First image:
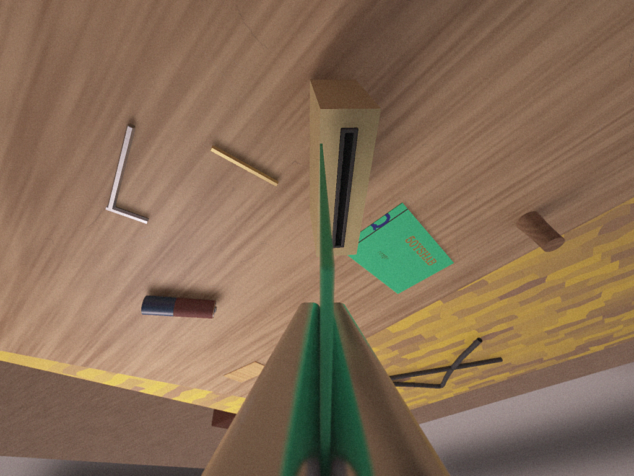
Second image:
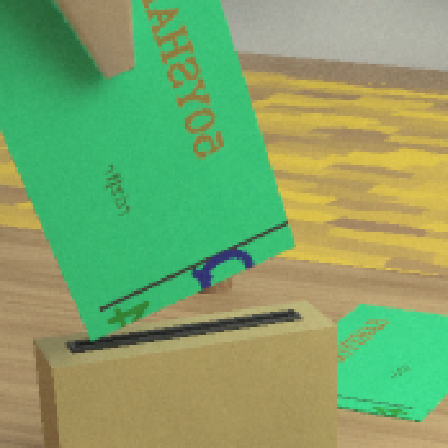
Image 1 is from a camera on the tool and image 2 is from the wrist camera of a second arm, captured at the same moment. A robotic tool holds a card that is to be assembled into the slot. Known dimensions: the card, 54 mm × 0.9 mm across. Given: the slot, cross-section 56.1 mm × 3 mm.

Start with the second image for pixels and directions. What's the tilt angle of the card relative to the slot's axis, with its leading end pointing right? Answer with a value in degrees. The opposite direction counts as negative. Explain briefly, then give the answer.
Leading end at (194, 293)
50 mm back along its center line: (124, 102)
If it were straight, that would be at (184, 78)
The difference has a component of 60.5 px left
At about 4.59 px/mm, that's 60.5 / 4.59 = 13.2 mm
Its tail end leans asin(13.2 / 50) = 15° that way, so its leading end points right
=> 15
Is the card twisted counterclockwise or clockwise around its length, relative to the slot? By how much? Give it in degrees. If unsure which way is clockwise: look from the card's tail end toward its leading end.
Counterclockwise, 1°
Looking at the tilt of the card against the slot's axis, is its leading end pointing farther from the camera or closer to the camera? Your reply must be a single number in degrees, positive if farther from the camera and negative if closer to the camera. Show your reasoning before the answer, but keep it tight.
If it were straight, the card would be seen about 71° from end-on
It's seen about 60° from end-on
Its tail end leans 71 - 60 = 11° closer to the camera, so its leading end points farther from the camera
=> 11
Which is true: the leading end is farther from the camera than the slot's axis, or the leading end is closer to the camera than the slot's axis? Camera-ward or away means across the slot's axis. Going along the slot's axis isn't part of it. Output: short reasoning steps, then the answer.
The second image: leading end at (194, 293), slot at (186, 328)
The first image: leading end at (320, 216), slot at (343, 198)
Let g be the gap along the axis, d the offset away from the second image's camera, and s the offset to the right in the second image
s ≈ 2.4 mm
In the second image it looks 8.2 mm out along the axis: 0.94 g + 0.34 d = 8.2
In the first image it looks -10.2 mm across the axis (right is positive): 0.81 d - 0.59 s = -10.2
Solving: g = 12.6 mm, d = -10.8 mm
=> Closer
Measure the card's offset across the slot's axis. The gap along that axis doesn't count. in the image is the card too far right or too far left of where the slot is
too far right
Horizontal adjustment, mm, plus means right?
-2.4 mm
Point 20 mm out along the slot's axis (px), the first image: (352, 228)
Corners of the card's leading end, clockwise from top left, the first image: (319, 147), (322, 147), (321, 273), (319, 273)
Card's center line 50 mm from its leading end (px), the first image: (321, 291)
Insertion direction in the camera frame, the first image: [-0.11, -0.67, 0.73]
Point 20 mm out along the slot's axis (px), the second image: (182, 250)
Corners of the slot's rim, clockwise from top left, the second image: (74, 342), (290, 311), (294, 314), (77, 346)
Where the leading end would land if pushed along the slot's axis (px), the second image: (197, 343)
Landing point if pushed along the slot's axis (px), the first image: (317, 198)
